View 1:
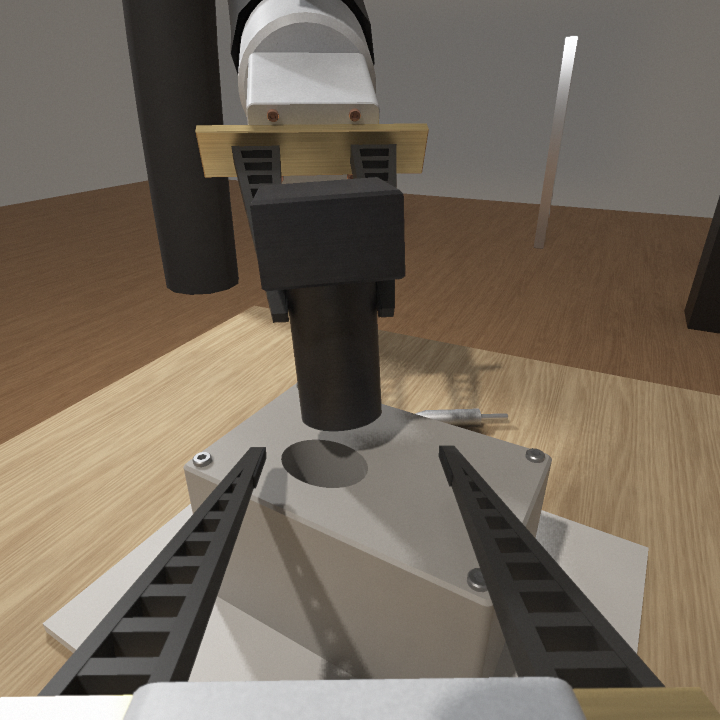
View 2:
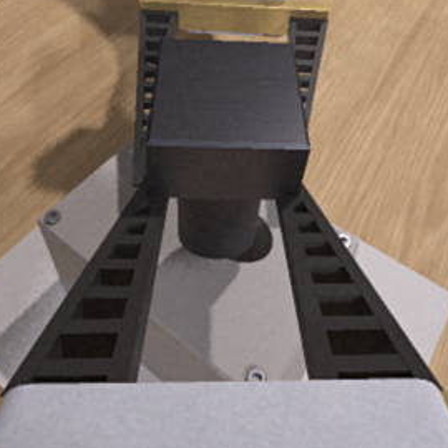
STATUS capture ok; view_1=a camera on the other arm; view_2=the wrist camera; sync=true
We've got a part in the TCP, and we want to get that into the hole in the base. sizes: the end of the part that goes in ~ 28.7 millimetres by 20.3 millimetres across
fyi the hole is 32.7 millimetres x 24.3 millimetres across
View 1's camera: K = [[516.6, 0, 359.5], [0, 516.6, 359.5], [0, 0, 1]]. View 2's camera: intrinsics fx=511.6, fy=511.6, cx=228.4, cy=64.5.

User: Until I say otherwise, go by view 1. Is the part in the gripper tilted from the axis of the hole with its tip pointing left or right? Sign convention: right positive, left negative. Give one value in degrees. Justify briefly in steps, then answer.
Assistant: Tip at (342, 417)
50 mm back along its center line: (330, 281)
If it were straight, that would be at (339, 283)
The difference has a component of 8.4 px left
At about 3.17 px/mm, that's 8.4 / 3.17 = 2.6 mm
Its back end leans asin(2.6 / 50) = 3° that way, so its tip points right
Answer: +3
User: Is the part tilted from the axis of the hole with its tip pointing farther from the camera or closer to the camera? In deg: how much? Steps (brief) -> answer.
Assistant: If it were straight, the part would be seen about 56° from end-on
It's seen about 59° from end-on
Its back end leans 59 - 56 = 3° farther from the camera, so its tip points closer to the camera
Answer: 3 deg closer
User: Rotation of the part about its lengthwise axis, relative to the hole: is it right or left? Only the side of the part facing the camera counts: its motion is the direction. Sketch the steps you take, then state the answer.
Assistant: Across its tip, its midline runs from (306, 421) to (377, 413)
Matched to the hole, that would run from (312, 409) to (373, 425)
So it's rolled about 37° right
Answer: Right
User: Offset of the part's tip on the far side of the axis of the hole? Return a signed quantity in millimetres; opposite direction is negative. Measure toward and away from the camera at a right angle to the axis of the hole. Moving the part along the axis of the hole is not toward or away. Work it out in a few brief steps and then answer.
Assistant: View 1: tip at (342, 417), hole at (324, 462)
View 2: tip at (216, 235), hole at (235, 231)
Let g be the gap along the axis, d the offset away from view 1's camera, and s the offset to the right in view 1
s ≈ 6.9 mm
In view 1 it looks 15.3 mm out along the axis: 0.78 g + 0.62 d - 0.01 s = 15.3
In view 2 it looks -1.6 mm out along the axis: 0.54 g - 0.84 d + 0.01 s = -1.6
Solving: g = 12.0 mm, d = 9.7 mm
Answer: +9.7
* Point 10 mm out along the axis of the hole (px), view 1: (323, 438)
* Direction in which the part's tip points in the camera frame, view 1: [0.06, 0.91, 0.42]
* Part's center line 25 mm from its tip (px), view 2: (219, 197)
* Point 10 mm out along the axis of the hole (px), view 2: (235, 216)
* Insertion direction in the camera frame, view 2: [-0.01, 0.77, 0.64]
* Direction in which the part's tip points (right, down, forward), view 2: [-0.06, 0.74, 0.68]
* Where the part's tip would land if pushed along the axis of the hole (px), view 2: (216, 252)
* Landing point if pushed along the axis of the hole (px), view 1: (342, 444)
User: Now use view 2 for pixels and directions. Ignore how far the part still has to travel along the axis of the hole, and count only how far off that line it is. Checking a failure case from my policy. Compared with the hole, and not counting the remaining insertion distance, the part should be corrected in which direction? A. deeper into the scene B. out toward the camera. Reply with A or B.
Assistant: A
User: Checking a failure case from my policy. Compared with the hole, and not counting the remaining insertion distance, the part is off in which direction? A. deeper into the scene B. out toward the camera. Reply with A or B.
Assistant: B
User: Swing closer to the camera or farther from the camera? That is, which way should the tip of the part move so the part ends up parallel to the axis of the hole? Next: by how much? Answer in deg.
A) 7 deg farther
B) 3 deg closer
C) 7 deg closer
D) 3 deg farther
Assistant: B
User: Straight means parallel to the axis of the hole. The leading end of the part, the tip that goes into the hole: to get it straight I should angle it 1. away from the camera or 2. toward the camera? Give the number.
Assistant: 2
